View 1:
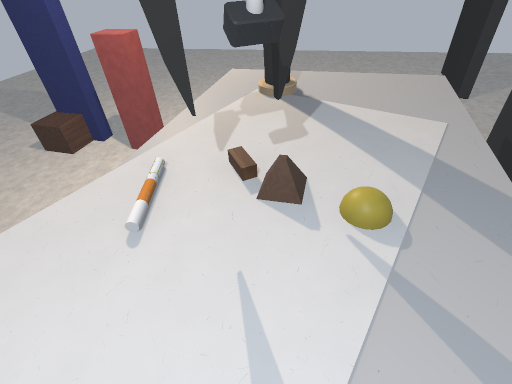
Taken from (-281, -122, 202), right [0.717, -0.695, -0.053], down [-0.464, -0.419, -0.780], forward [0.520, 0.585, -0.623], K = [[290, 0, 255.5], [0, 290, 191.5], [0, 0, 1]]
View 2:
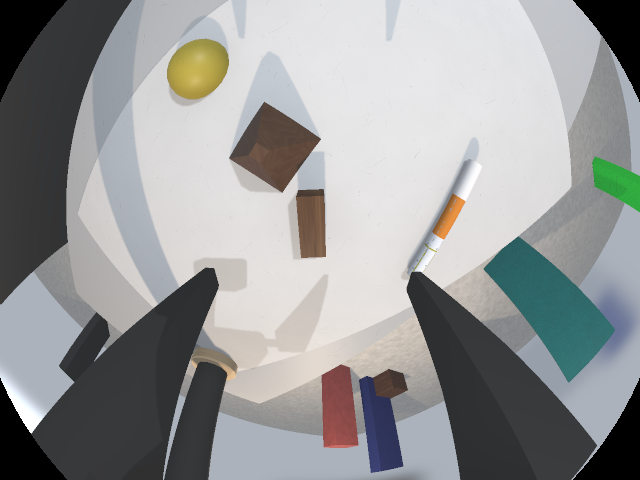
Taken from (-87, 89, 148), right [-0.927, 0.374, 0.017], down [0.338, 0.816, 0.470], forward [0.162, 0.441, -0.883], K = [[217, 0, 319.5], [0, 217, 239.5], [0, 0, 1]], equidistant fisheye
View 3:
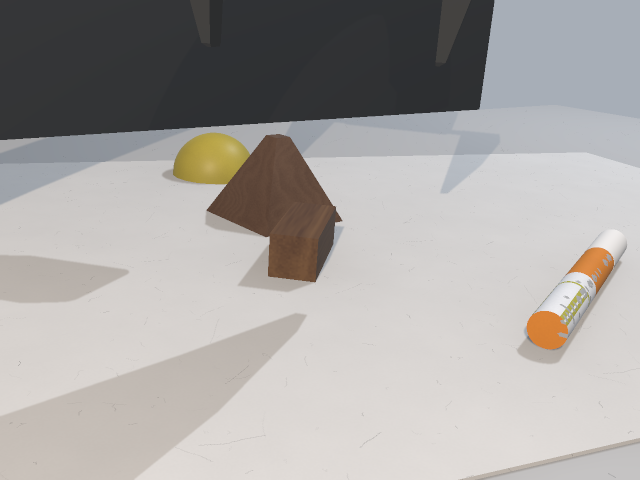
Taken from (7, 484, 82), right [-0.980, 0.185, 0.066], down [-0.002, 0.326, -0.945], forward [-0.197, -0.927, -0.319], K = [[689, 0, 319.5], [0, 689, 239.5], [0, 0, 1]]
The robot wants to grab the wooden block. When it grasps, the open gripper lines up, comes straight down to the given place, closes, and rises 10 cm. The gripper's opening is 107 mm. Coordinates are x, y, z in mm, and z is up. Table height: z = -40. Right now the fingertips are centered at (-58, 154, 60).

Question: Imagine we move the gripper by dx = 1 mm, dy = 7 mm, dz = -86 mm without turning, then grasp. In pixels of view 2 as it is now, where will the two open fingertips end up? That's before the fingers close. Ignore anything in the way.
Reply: (256, 224) and (375, 226)

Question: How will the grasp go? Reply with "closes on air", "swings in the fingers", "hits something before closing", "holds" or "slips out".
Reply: holds

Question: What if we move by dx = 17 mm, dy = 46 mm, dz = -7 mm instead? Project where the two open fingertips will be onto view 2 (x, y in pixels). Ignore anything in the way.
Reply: (242, 324) and (391, 326)

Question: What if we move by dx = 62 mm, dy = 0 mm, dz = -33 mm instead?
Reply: (178, 271) and (308, 279)
